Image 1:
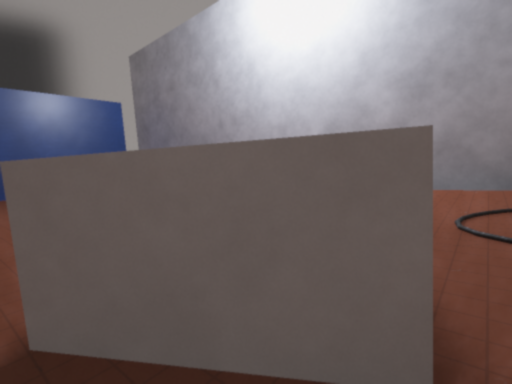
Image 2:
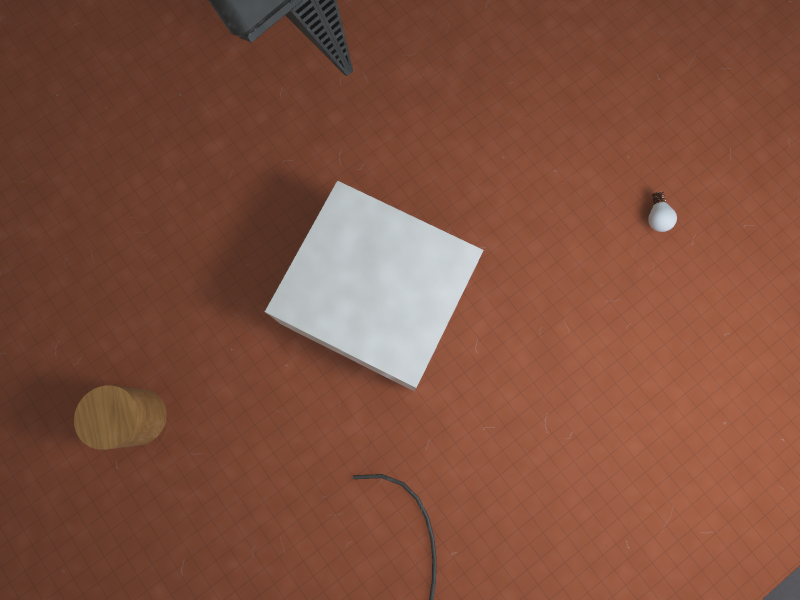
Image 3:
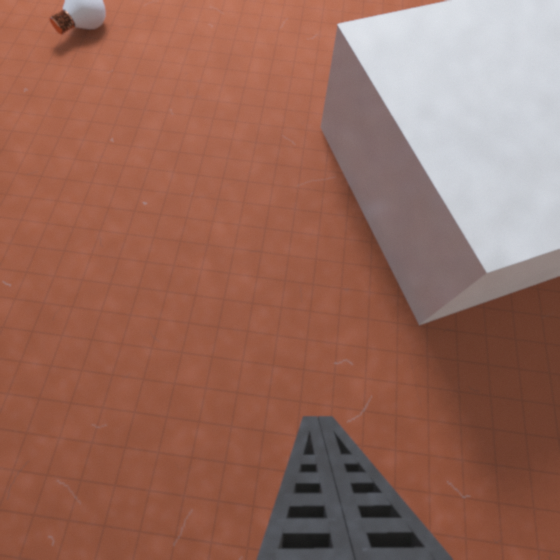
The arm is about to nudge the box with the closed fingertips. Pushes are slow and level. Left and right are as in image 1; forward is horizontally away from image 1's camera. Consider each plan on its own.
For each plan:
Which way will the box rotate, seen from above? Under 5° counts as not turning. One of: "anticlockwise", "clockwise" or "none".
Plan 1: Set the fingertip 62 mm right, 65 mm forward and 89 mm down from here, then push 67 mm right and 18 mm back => anticlockwise
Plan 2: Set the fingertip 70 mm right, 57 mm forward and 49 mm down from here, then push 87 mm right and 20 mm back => anticlockwise
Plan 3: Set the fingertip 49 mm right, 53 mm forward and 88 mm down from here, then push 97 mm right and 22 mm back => anticlockwise
